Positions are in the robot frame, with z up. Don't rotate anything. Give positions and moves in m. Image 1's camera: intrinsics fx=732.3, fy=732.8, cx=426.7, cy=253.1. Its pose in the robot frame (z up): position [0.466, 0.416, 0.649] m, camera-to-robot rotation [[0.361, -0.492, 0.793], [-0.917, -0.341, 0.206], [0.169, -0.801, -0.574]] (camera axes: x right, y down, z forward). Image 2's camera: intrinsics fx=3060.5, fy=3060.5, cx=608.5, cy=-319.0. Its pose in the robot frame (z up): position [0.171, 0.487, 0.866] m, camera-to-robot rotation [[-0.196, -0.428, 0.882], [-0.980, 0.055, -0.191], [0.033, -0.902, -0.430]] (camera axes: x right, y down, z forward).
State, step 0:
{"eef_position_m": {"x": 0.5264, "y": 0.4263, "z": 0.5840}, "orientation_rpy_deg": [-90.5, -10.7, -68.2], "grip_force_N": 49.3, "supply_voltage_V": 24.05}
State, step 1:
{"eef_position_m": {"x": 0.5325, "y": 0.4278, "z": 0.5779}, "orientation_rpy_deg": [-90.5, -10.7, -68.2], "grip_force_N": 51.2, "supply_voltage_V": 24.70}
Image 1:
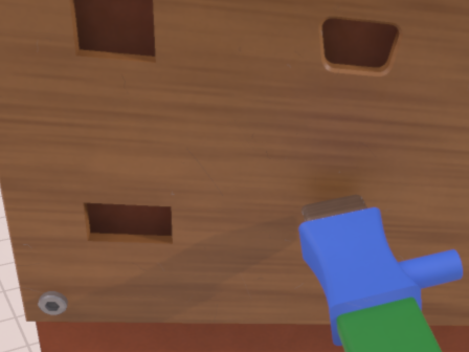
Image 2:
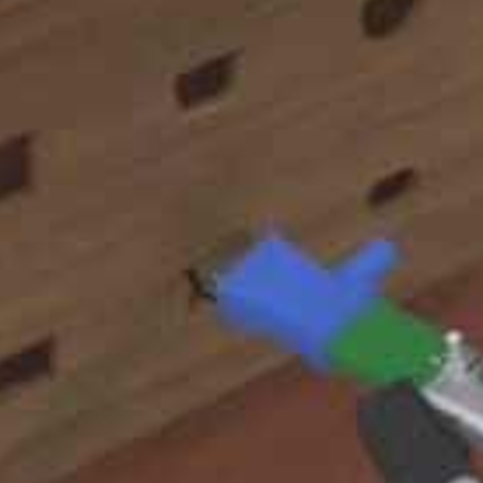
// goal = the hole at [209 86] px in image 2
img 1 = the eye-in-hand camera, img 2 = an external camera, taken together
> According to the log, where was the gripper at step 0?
{"x": 0.5264, "y": 0.4263, "z": 0.5840}

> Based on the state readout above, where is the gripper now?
{"x": 0.5325, "y": 0.4278, "z": 0.5779}

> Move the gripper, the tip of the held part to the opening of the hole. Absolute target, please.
{"x": 0.5370, "y": 0.4284, "z": 0.6072}
